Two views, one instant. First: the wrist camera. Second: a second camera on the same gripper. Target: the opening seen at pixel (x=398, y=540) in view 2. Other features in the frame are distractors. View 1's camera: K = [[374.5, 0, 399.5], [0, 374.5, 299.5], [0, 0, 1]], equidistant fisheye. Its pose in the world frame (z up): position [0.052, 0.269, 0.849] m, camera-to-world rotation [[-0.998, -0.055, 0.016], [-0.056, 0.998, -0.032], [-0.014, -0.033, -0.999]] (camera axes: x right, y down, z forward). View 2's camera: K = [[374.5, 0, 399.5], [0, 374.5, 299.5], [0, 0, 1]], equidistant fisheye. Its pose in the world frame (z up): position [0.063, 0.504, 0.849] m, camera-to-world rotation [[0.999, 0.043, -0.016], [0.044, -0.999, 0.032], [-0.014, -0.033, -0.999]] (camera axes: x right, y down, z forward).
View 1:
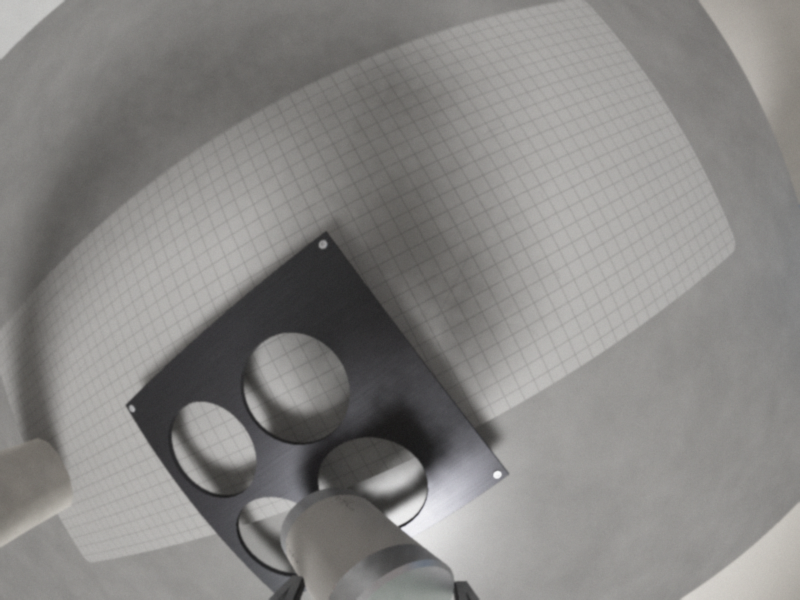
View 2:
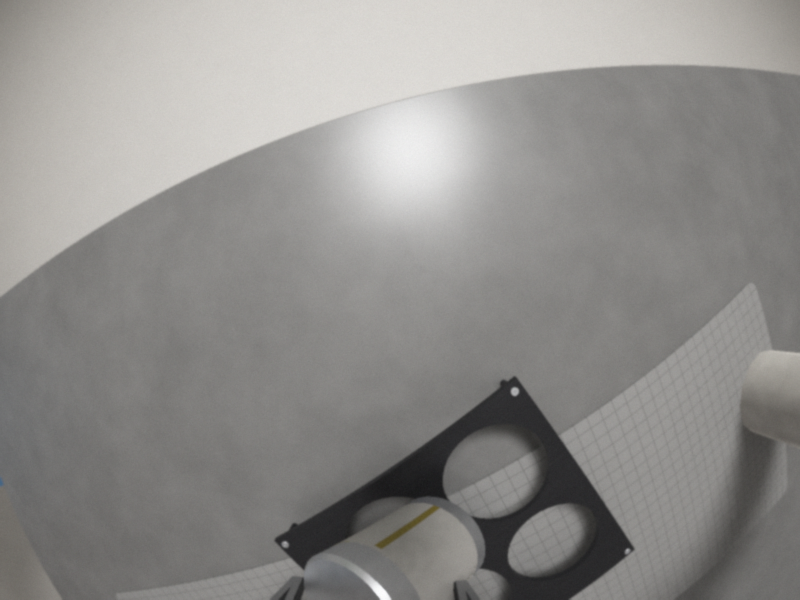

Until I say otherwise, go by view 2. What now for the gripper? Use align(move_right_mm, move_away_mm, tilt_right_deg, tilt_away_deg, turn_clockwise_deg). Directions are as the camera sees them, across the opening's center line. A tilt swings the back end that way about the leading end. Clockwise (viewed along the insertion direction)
align(-23.0, 14.2, 35, 5, 0)
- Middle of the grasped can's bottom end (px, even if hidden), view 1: [326, 528]
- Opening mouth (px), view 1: [371, 488]
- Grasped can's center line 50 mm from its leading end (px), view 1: [375, 583]
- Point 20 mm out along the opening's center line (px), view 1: [368, 505]
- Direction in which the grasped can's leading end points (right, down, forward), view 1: [-0.56, -0.02, 0.83]
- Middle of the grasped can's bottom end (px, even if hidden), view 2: [440, 539]
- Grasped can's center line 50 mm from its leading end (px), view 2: [381, 586]
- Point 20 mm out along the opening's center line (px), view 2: [398, 560]
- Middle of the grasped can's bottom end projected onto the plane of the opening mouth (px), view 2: [437, 519]
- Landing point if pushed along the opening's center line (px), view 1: [333, 509]
